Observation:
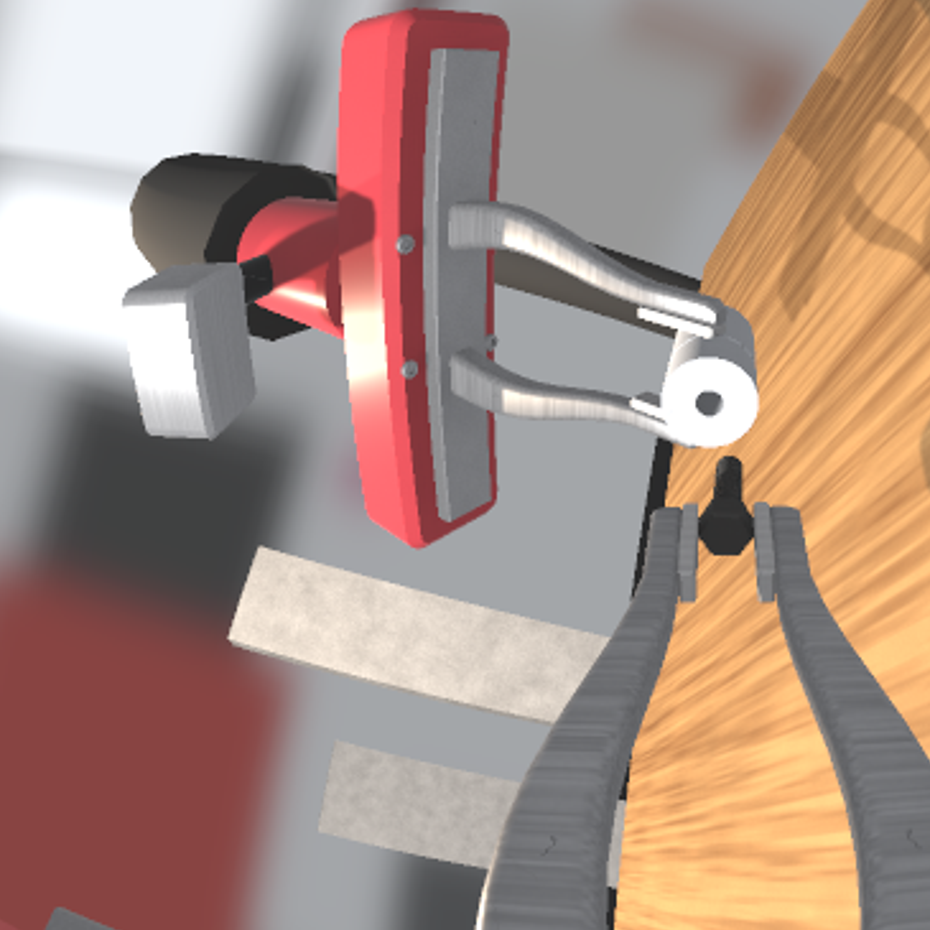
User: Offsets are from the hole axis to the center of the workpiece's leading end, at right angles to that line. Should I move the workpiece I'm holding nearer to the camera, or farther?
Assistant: I should move it nearer.
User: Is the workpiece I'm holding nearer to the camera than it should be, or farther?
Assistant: It's farther than it should be.
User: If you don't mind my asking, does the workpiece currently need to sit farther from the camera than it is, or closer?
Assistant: closer
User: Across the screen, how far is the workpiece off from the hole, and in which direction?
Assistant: 4.3 mm to the right
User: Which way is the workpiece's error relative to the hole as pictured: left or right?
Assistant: Right
